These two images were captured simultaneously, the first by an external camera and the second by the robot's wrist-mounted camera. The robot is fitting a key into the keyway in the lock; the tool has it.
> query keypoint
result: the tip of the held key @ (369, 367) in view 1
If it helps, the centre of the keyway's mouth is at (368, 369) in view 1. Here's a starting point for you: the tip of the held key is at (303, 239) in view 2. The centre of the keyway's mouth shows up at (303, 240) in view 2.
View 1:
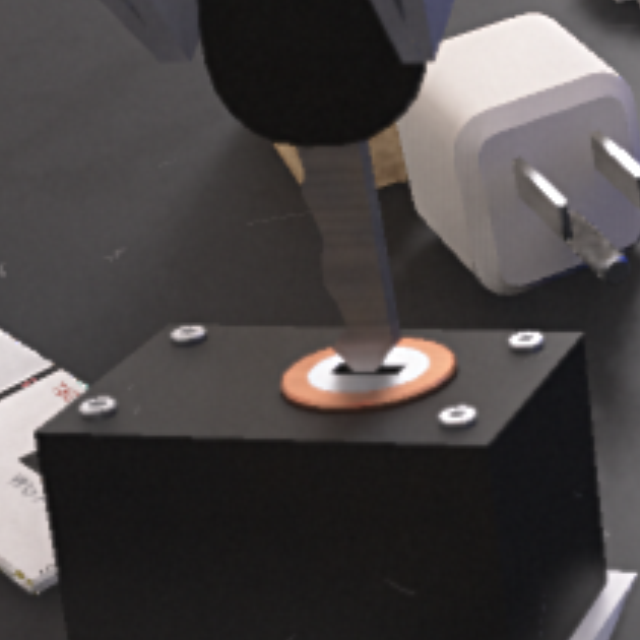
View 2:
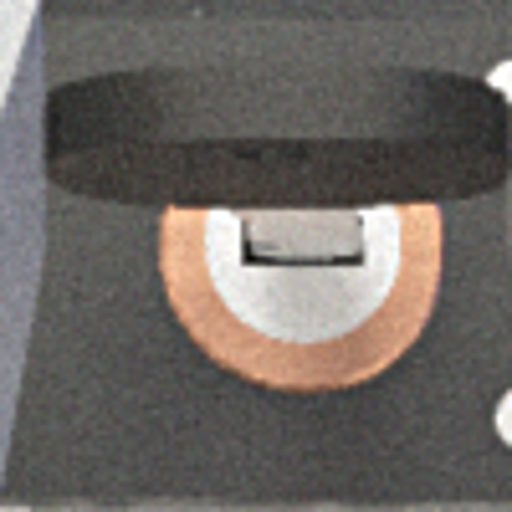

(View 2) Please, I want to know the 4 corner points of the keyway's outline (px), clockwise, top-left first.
(241, 215), (364, 215), (365, 265), (241, 265)
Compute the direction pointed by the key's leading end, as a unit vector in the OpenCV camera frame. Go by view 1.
[0.10, 0.96, 0.28]
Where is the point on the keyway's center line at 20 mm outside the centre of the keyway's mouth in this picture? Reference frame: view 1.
(349, 212)
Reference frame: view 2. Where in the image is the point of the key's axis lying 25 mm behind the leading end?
(290, 187)
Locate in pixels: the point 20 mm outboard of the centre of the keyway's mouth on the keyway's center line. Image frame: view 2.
(306, 199)
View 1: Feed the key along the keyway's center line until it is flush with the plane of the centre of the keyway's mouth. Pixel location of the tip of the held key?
(369, 369)
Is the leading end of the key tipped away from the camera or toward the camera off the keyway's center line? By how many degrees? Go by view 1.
0.9 deg toward
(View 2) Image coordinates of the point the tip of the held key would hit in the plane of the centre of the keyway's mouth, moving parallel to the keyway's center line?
(303, 239)
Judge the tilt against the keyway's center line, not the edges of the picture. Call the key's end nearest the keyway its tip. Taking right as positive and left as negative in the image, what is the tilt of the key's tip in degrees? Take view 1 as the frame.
2.4°
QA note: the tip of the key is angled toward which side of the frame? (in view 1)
Right
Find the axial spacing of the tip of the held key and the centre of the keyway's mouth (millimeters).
0.2
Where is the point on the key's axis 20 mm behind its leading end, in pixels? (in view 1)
(342, 210)
